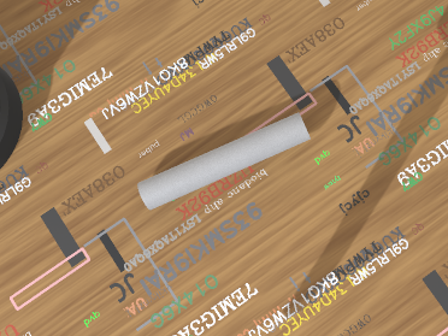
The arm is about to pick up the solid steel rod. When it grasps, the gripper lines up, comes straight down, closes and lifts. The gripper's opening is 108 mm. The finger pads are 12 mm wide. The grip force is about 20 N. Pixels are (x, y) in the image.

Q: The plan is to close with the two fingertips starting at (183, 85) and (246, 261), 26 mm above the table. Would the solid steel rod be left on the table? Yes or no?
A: Yes
